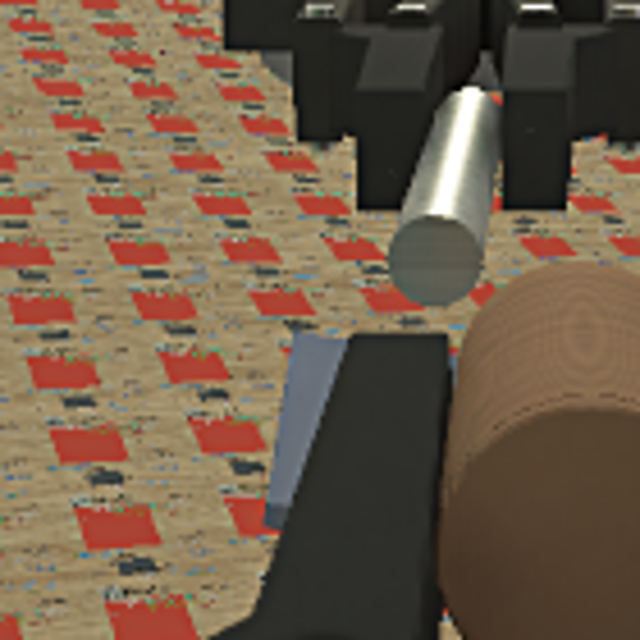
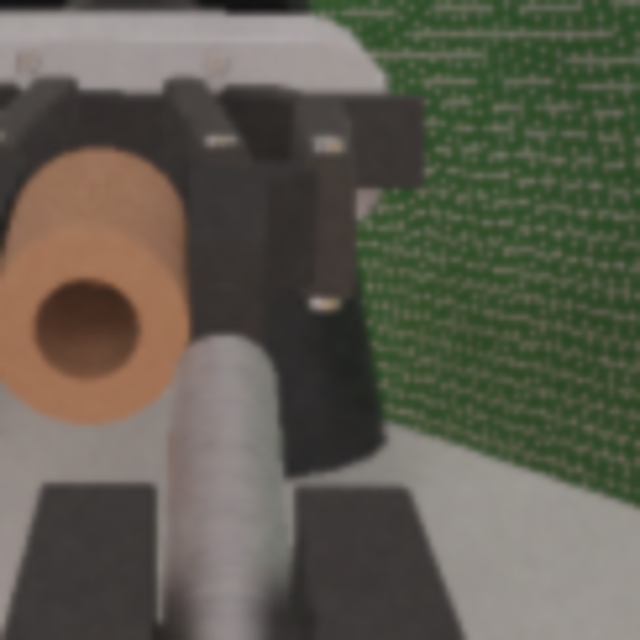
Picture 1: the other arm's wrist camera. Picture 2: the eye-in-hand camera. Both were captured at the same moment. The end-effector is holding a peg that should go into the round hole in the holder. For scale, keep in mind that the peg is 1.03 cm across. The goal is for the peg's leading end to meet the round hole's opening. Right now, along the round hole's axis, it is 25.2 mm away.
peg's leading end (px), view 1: (434, 261)
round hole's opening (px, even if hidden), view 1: (578, 379)
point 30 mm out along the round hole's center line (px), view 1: (571, 282)
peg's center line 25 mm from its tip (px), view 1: (449, 201)
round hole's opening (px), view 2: (86, 329)
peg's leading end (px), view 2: (223, 383)
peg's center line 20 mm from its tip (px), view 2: (224, 468)
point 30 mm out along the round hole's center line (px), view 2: (72, 437)
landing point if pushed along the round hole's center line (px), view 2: (218, 298)
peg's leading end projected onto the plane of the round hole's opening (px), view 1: (419, 339)
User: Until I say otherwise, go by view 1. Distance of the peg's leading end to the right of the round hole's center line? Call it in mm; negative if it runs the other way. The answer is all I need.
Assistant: -14.9
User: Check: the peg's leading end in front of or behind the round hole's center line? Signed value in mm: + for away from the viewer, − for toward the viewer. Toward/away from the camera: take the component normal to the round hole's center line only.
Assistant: -3.0
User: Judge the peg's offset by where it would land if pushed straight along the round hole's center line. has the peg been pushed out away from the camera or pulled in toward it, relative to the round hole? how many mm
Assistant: pulled in toward the camera, 3.0 mm
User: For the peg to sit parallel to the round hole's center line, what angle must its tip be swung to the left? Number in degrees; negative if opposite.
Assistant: -1
